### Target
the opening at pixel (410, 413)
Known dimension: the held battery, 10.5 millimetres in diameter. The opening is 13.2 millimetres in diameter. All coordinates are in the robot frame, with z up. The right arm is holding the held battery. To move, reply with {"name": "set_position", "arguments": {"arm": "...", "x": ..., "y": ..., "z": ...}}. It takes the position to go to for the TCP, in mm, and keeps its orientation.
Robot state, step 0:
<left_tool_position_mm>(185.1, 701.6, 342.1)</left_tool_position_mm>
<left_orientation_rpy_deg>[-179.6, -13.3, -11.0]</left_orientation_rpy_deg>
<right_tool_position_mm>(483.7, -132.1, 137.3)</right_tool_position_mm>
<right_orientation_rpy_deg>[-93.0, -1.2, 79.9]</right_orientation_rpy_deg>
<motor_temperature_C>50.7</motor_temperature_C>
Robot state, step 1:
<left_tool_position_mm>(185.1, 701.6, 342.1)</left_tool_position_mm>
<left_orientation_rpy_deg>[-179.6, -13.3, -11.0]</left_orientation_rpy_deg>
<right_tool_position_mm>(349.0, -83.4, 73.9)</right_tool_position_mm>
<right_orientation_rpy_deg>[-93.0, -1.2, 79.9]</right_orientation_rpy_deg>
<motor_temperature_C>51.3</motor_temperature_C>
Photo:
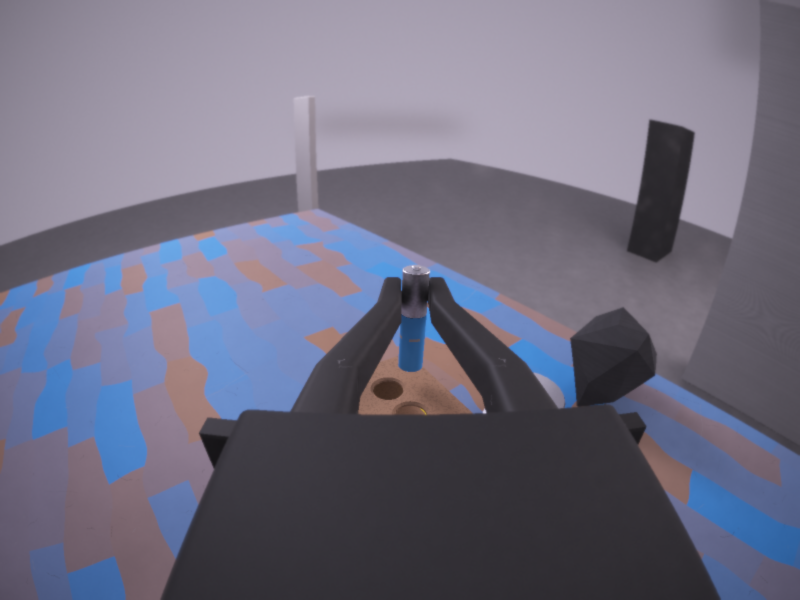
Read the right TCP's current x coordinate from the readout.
349.0
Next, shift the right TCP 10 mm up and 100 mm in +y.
{"name": "set_position", "arguments": {"arm": "right", "x": 349.0, "y": 16.6, "z": 83.9}}
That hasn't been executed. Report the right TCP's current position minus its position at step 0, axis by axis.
(-134.7, 48.7, -63.4)
